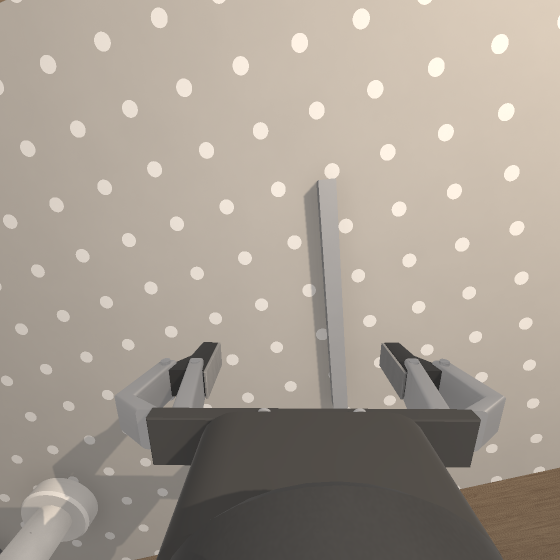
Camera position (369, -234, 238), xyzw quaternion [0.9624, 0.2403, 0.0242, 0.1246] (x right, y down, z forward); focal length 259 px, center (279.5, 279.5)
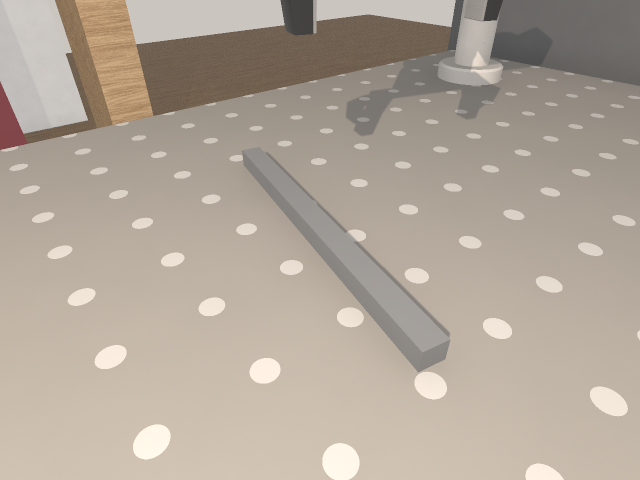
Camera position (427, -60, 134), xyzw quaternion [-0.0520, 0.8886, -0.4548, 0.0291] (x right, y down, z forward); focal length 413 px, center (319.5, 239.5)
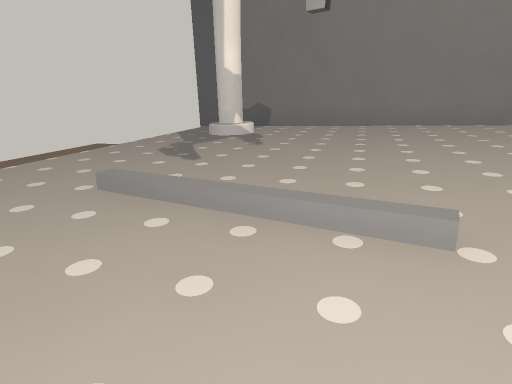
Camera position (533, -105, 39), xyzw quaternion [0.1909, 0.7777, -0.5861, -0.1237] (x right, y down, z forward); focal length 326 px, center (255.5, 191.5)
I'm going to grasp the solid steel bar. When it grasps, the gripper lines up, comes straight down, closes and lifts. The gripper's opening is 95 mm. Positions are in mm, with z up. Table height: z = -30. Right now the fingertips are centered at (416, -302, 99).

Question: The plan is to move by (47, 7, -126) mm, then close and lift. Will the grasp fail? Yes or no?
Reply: No

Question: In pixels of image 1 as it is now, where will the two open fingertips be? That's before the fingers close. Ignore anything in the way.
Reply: (290, 305) and (378, 305)

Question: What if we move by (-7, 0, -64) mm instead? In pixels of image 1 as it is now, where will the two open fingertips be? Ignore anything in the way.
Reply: (231, 309) and (344, 309)

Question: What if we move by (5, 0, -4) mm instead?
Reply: (229, 353) and (383, 353)
